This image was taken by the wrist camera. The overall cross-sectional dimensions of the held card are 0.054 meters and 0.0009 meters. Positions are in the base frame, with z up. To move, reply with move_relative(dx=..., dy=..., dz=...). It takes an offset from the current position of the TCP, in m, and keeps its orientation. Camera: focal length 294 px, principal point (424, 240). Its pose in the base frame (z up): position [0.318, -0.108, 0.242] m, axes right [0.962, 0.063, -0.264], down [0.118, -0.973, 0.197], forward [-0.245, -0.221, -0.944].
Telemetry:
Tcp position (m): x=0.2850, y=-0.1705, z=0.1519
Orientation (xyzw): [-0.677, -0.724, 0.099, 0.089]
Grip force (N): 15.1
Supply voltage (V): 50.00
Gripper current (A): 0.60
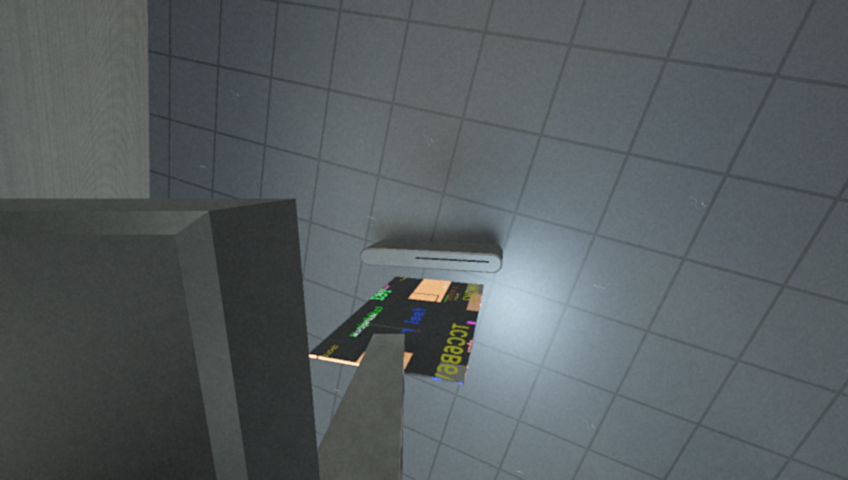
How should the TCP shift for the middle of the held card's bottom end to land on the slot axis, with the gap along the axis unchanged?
move_relative(dx=-0.0002, dy=0.0014, dz=0.0000)
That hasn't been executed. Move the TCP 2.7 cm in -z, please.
move_relative(dx=0.0000, dy=0.0000, dz=-0.0270)
